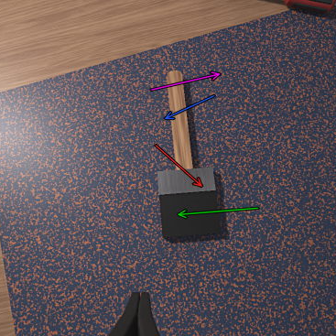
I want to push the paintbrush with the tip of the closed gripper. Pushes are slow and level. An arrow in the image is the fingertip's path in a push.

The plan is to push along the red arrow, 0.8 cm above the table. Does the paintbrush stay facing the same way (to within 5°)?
Yes
